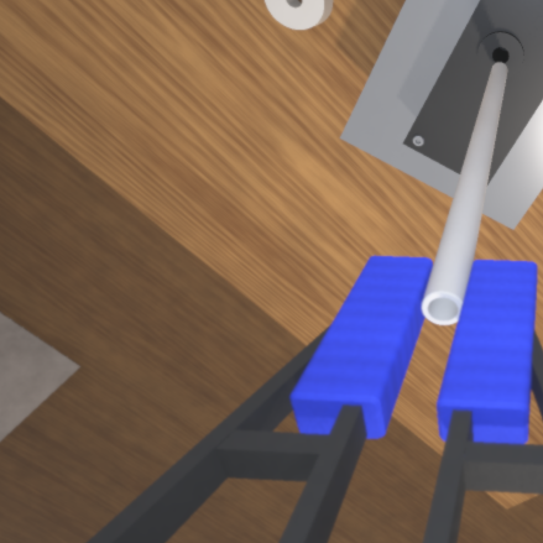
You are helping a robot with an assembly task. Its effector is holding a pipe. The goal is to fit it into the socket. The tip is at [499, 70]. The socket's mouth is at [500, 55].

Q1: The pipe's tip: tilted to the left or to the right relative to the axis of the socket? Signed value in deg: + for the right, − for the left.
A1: -1.8

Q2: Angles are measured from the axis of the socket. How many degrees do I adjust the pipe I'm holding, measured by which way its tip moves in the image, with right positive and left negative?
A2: 1.8°

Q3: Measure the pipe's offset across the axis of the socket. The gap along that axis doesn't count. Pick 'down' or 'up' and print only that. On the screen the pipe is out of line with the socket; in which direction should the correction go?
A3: up

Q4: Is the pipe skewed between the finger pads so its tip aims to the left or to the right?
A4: left
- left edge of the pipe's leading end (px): [491, 70]
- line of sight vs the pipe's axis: 15.2 degrees
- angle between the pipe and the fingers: 2.6 degrees
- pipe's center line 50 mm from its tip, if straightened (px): [484, 112]
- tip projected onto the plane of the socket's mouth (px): [501, 65]
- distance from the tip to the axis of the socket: 3.8 mm
